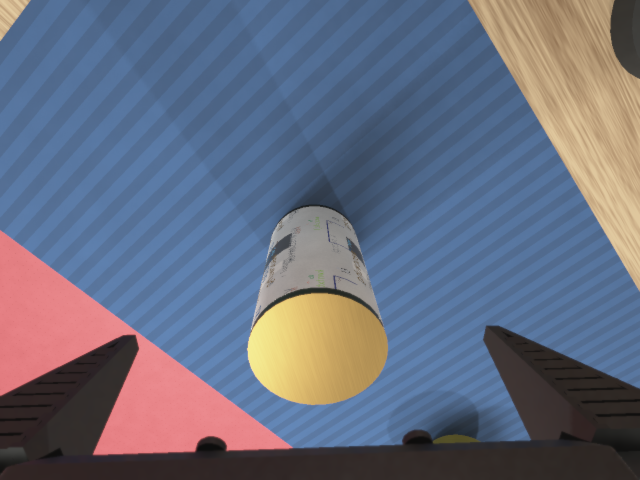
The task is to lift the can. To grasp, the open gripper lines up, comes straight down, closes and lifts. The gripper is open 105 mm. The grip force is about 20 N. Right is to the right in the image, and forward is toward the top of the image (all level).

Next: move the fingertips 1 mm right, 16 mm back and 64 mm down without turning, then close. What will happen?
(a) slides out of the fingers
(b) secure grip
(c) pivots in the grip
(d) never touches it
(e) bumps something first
a

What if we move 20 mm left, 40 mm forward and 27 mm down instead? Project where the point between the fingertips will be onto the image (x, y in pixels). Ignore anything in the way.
(247, 184)

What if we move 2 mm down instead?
(312, 332)

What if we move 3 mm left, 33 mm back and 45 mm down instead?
(305, 331)

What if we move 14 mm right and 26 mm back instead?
(354, 400)

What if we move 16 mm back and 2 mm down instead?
(313, 373)

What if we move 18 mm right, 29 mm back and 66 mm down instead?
(348, 298)

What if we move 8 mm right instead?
(340, 336)

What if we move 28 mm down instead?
(311, 288)
